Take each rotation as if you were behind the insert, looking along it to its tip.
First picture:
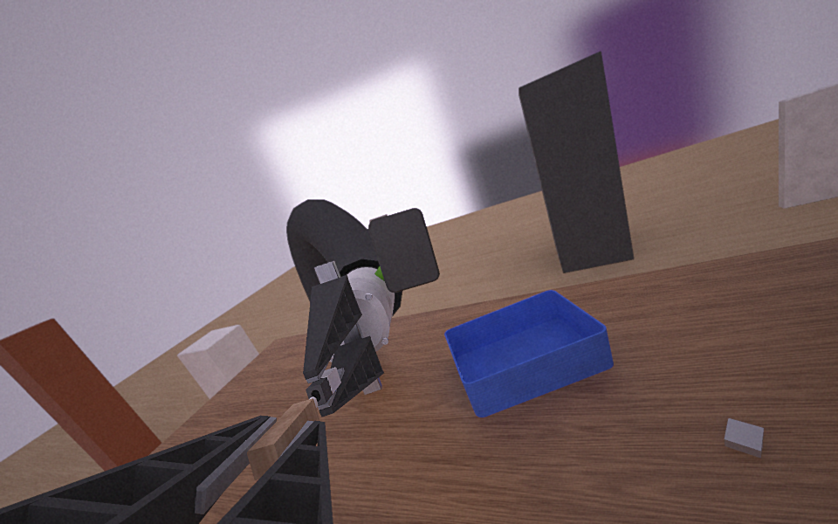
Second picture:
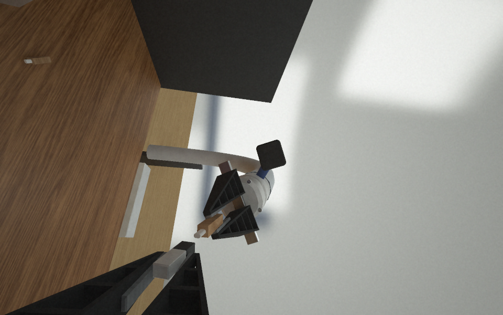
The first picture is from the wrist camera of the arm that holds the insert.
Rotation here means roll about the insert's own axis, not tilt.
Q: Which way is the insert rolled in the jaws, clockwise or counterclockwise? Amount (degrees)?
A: 22 deg counterclockwise
